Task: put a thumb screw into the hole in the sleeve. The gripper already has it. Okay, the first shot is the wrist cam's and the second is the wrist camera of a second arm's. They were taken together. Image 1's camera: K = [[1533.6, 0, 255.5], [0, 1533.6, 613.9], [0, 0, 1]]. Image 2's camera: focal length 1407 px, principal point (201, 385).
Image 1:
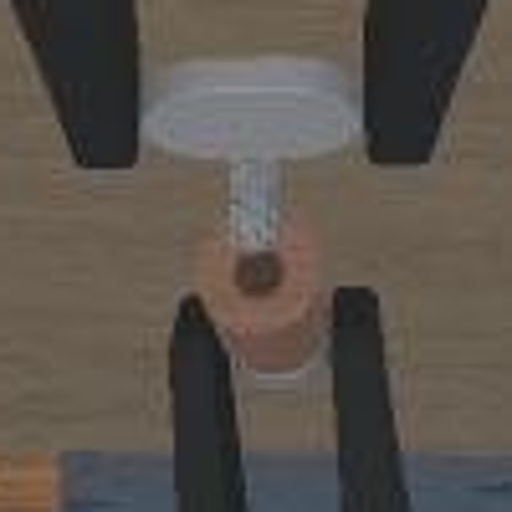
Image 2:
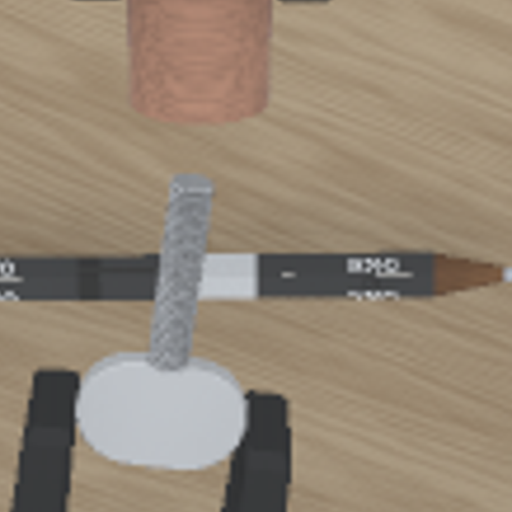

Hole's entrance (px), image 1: (258, 273)
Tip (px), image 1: (253, 232)
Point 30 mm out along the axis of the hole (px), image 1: (220, 166)
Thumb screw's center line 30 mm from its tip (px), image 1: (251, 109)
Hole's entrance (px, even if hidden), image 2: (198, 100)
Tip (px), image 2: (192, 181)
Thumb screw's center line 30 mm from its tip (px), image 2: (160, 415)
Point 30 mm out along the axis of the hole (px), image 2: (196, 351)
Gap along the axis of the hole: 10 mm
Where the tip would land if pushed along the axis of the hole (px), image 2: (193, 96)
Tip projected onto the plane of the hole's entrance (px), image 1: (263, 263)
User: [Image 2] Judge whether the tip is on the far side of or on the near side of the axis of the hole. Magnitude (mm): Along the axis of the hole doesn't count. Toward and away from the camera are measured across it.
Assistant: Far side, 1 mm
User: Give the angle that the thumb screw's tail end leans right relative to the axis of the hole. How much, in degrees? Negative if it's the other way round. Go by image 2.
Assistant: -7
